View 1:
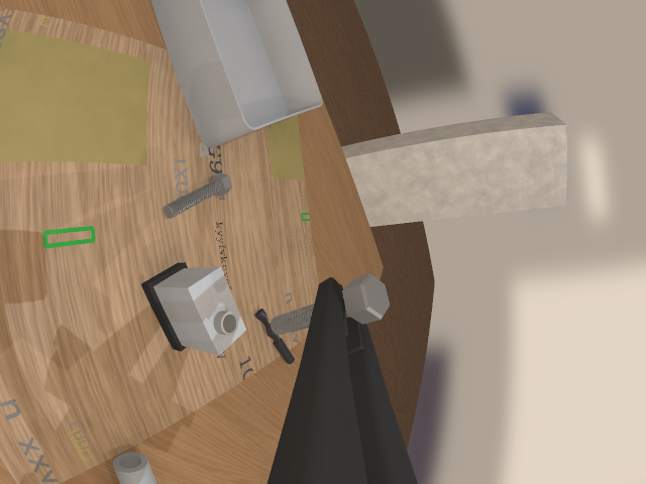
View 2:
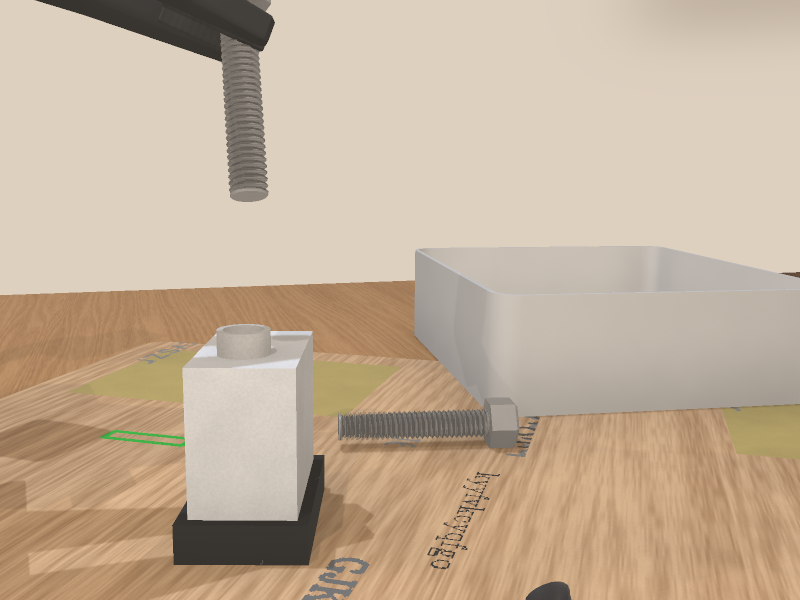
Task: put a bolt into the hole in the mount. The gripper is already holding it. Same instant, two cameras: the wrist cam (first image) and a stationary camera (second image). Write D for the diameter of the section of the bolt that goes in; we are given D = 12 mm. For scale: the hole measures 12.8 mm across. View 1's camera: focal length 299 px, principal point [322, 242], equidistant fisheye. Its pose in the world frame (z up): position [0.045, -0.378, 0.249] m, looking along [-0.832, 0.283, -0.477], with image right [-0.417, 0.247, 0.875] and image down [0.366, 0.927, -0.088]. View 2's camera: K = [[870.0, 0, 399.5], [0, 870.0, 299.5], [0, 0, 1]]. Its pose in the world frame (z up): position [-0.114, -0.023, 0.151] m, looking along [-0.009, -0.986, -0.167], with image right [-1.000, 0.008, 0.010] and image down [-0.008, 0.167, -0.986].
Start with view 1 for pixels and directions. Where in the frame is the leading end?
[278, 325]
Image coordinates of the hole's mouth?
[229, 323]
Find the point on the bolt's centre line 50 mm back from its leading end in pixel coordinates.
[337, 307]
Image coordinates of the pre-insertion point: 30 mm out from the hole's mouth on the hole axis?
[262, 327]
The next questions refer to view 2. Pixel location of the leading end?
[249, 196]
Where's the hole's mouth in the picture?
[243, 329]
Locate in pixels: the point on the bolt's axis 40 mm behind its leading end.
[241, 73]
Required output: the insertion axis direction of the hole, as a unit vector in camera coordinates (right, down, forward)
[-0.01, 0.99, 0.17]
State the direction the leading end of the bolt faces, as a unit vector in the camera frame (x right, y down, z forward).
[0.09, 0.98, -0.18]
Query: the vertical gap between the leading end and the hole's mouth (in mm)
41 mm
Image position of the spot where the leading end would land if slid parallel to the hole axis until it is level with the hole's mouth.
[251, 328]
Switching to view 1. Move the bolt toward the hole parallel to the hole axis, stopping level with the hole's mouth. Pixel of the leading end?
[231, 320]
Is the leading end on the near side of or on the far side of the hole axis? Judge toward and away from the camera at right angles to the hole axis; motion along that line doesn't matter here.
far side
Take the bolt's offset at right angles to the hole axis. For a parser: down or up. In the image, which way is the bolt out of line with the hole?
up
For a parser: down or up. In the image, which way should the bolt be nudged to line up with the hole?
down
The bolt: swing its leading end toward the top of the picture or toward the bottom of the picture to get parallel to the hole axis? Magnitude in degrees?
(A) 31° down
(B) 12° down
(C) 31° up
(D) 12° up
D
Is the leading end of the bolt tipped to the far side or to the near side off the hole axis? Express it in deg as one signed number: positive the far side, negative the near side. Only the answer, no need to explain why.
17
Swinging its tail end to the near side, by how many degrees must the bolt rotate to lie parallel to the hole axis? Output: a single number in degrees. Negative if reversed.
-17
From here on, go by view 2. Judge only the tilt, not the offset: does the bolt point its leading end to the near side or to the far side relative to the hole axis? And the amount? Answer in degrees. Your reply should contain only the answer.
near side, 21°
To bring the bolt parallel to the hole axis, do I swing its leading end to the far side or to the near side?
far side
